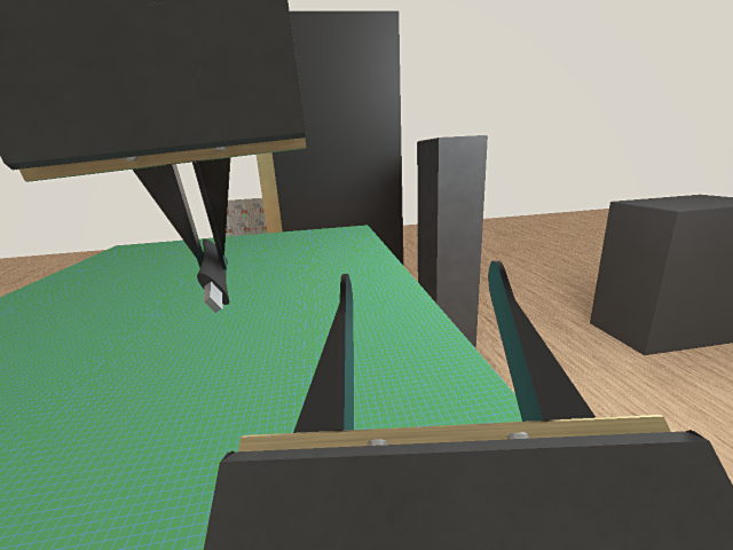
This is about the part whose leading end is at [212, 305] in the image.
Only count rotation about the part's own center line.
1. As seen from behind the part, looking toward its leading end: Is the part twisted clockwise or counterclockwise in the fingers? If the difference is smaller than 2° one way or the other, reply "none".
Clockwise
